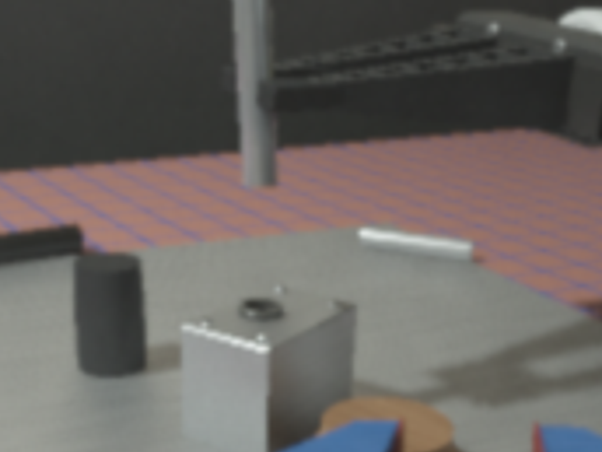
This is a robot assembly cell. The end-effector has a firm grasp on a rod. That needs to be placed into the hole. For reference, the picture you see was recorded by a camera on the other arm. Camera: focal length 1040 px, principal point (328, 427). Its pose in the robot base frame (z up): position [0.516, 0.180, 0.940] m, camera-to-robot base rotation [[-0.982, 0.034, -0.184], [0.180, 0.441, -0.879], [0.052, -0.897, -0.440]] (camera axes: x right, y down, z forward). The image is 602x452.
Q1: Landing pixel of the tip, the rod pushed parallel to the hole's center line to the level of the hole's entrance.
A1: (258, 305)

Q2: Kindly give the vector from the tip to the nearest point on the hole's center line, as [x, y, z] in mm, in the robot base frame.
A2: [-0.7, -0.5, 0.0]

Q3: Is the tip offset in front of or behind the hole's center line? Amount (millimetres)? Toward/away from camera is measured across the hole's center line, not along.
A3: Unclear from this view: somewhere between 11.0 mm in front and 3.0 mm behind. A closer look or another angle would help.

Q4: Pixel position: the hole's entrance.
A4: (260, 304)

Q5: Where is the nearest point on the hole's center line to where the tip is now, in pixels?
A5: (263, 186)

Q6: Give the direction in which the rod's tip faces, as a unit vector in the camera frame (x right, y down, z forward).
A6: [0.03, 0.95, 0.32]

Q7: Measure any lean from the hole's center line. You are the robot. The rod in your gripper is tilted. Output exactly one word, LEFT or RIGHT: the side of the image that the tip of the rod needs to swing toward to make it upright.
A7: LEFT

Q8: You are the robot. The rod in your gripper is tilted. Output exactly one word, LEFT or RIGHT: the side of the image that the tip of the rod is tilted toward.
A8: RIGHT

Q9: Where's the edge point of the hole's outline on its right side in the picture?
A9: (278, 305)

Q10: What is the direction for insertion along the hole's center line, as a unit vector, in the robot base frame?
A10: [0.00, 0.00, -1.00]

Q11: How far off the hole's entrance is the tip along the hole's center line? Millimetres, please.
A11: 38.3 mm
